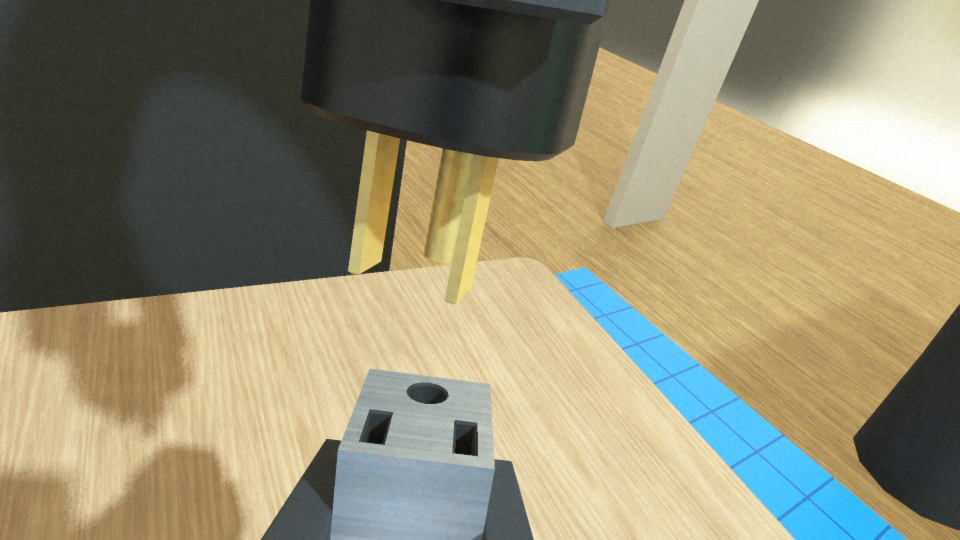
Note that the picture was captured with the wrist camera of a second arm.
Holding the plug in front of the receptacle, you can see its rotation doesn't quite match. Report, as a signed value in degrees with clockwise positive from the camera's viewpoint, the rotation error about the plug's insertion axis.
+16 degrees
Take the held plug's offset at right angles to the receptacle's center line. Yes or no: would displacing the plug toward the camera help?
No
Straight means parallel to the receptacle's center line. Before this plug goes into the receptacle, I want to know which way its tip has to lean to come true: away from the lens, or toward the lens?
Toward the lens
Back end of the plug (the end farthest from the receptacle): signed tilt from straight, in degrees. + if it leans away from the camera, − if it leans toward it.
-2°
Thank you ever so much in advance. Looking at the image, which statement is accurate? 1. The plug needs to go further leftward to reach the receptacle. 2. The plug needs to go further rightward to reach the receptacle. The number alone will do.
2
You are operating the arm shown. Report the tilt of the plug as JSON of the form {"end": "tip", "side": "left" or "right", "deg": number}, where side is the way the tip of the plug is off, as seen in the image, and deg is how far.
{"end": "tip", "side": "left", "deg": 3}
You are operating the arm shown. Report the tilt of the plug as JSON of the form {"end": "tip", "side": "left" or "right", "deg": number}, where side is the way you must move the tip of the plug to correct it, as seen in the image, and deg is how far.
{"end": "tip", "side": "right", "deg": 3}
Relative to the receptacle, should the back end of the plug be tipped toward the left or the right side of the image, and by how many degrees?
Toward the left side, 3 degrees
